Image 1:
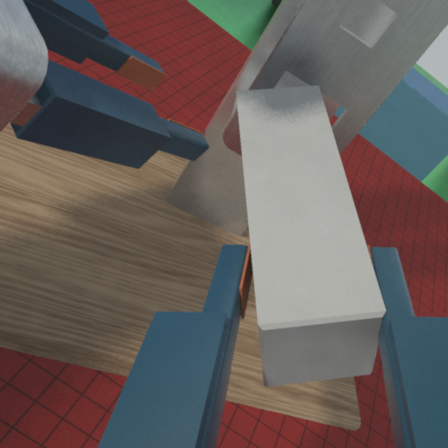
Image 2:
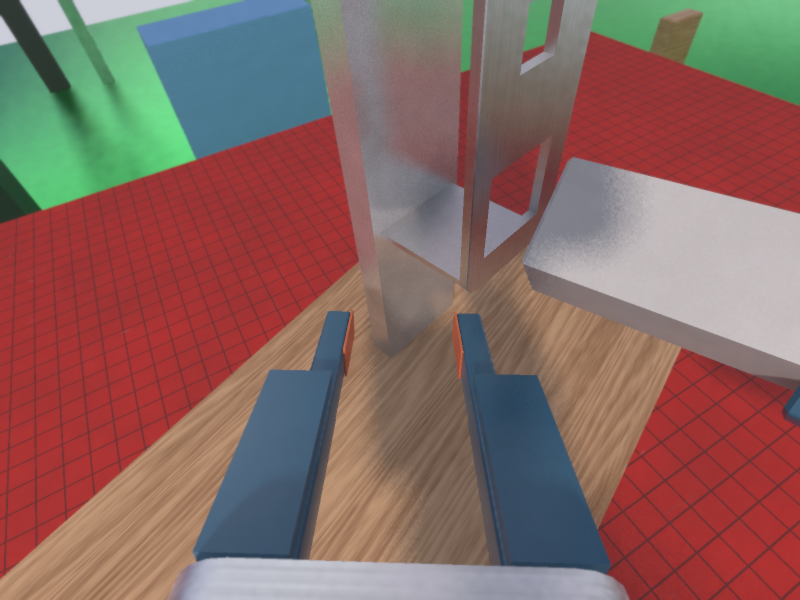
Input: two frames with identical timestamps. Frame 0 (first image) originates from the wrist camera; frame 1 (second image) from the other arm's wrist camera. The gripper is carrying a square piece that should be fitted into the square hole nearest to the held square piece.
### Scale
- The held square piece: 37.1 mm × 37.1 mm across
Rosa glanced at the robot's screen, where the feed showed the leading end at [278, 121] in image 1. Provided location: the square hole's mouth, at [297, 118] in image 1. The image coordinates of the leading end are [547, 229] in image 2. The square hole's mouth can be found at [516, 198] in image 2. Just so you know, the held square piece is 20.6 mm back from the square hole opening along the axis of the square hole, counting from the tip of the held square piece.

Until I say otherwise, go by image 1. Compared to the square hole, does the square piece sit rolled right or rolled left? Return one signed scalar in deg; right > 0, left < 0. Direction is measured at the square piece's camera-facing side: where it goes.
-33
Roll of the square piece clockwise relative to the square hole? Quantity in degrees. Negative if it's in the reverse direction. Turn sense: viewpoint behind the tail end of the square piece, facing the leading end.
-33
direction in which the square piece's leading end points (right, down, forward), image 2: [-0.83, -0.38, 0.41]
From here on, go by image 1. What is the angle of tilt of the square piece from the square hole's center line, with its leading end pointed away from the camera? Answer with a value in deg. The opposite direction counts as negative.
-6
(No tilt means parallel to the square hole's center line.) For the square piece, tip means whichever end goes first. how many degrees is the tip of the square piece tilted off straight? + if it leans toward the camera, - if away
+6°
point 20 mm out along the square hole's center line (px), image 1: [296, 138]
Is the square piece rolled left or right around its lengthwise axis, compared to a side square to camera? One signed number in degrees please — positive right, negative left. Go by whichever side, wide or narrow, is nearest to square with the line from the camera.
7
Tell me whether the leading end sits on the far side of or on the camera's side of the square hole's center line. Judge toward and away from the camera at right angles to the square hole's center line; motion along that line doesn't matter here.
camera's side
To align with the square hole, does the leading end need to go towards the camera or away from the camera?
away
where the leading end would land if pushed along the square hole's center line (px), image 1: [280, 101]
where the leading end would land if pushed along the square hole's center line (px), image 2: [499, 206]
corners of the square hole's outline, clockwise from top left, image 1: [285, 70], [348, 109], [307, 161], [248, 127]
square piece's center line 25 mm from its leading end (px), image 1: [284, 154]
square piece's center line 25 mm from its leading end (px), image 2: [621, 253]
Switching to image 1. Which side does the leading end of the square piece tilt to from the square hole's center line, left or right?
left
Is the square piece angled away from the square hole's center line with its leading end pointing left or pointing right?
left
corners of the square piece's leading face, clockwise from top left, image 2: [567, 161], [568, 204], [530, 285], [521, 260]
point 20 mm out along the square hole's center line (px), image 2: [562, 219]
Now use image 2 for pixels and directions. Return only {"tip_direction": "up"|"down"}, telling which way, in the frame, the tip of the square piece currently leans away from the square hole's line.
{"tip_direction": "down"}
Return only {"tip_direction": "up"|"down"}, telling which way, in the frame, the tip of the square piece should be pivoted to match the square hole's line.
{"tip_direction": "up"}
